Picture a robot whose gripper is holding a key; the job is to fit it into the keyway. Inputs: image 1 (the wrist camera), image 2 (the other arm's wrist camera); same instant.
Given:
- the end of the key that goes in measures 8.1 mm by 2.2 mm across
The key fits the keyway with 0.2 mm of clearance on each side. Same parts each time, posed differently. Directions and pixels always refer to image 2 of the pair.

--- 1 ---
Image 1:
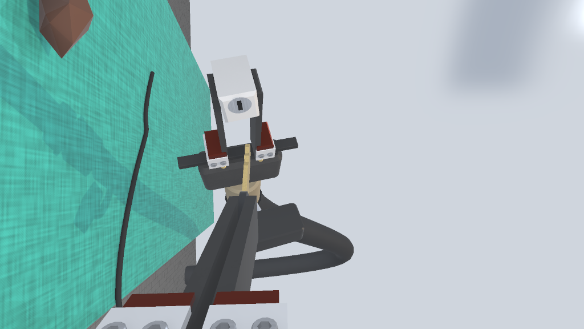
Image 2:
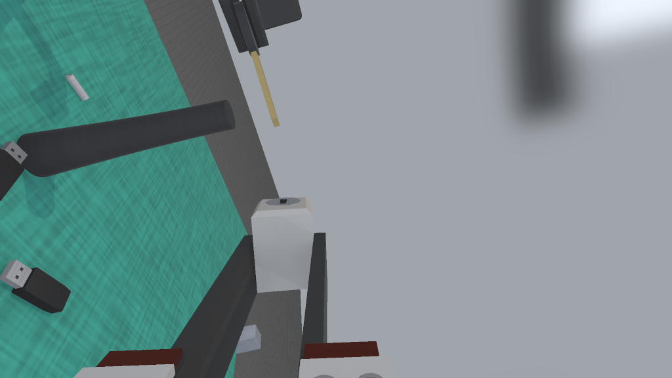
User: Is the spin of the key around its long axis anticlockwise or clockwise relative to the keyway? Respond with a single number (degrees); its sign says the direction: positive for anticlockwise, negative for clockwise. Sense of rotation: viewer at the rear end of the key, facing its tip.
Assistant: 0
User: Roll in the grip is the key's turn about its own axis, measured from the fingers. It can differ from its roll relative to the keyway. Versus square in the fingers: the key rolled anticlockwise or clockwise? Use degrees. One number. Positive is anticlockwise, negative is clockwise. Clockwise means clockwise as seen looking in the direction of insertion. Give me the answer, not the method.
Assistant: 0
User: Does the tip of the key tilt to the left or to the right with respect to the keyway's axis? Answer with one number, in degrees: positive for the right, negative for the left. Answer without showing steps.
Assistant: 14

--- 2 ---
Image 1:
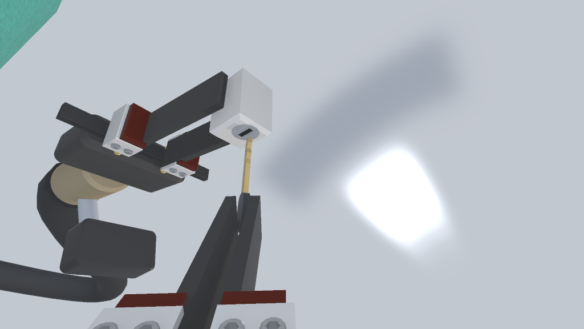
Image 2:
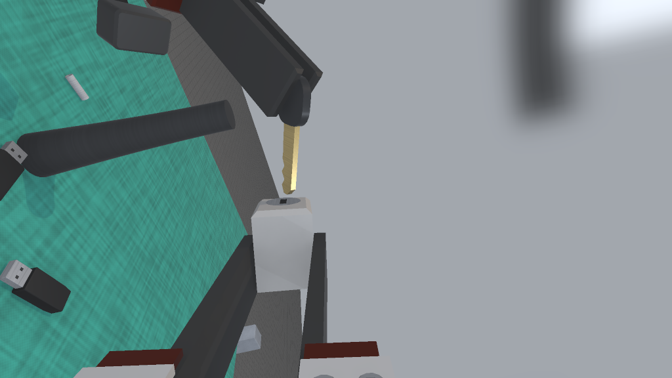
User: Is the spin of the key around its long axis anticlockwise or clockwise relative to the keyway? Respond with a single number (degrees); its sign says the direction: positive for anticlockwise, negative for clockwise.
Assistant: 32
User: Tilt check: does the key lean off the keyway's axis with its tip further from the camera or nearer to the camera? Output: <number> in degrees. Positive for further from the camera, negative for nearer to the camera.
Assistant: 11
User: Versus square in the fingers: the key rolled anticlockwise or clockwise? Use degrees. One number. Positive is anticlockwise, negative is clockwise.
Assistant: -16
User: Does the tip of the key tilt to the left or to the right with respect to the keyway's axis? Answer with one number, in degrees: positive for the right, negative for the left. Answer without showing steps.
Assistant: -6

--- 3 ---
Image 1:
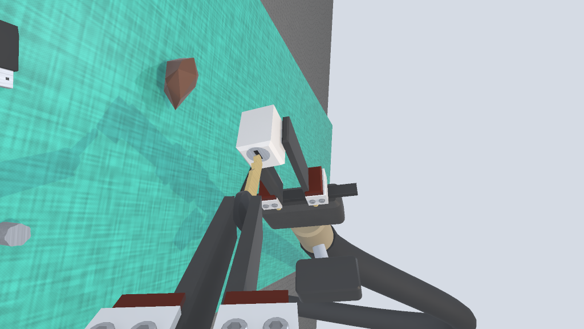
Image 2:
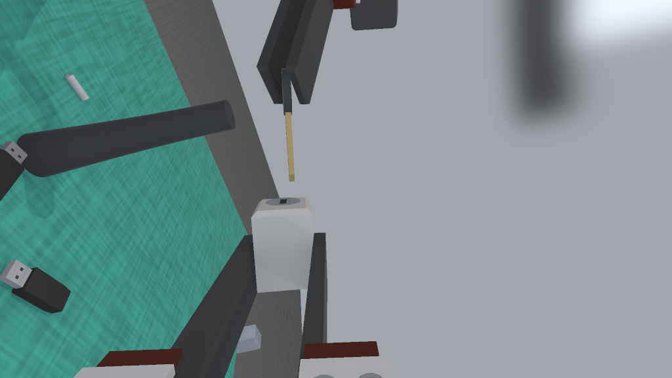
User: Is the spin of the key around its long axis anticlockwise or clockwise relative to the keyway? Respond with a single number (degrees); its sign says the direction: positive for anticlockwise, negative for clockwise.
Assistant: 3
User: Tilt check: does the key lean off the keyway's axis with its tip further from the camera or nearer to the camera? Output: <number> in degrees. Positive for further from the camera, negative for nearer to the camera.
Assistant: -8
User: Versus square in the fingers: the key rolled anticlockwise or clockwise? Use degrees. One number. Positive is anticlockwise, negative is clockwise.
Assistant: 22
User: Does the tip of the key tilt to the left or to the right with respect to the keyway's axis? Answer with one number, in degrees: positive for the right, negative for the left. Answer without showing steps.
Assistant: 0

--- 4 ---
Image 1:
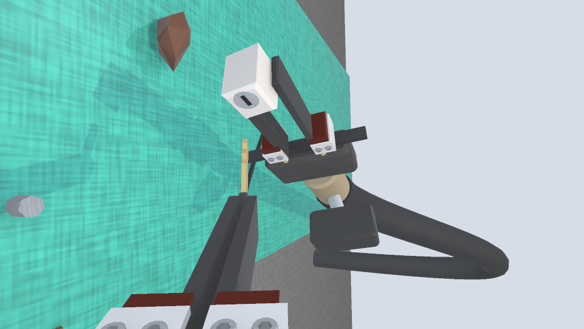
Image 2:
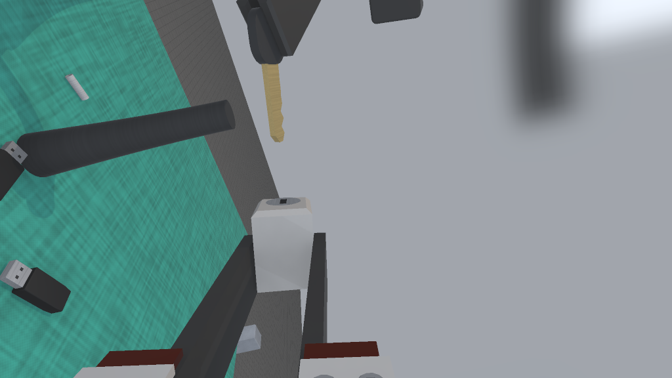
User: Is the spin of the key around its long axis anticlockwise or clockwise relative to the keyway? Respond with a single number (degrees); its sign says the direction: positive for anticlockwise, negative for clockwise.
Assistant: -27
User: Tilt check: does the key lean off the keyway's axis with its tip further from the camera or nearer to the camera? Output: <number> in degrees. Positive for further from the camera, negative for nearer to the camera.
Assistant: 9
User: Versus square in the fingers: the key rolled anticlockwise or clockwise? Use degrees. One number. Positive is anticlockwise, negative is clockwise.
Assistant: 0
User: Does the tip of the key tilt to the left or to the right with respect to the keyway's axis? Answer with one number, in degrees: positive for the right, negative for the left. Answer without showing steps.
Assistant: 3
